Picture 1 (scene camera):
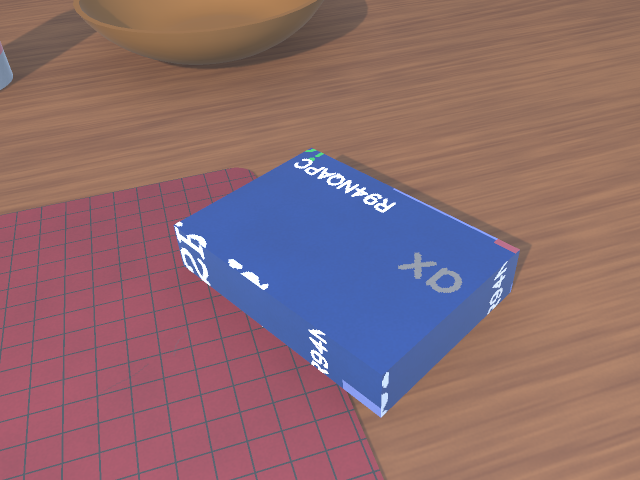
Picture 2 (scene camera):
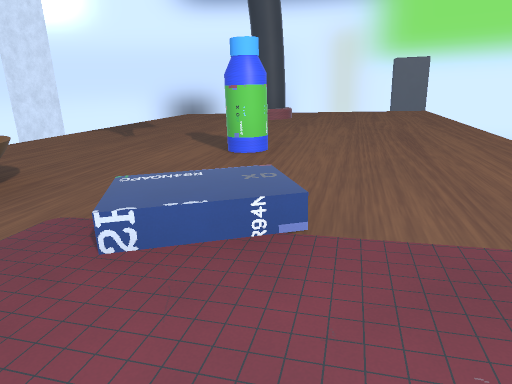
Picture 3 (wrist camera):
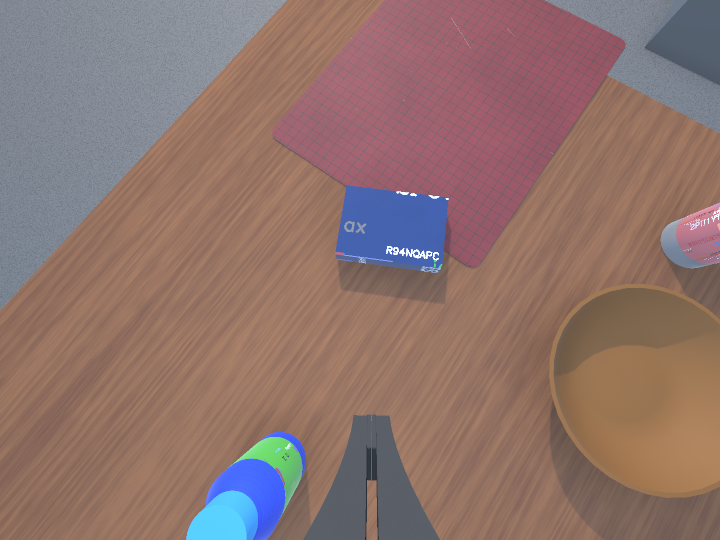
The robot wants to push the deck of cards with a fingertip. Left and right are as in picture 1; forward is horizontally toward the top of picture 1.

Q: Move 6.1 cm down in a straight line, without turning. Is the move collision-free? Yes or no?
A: Yes
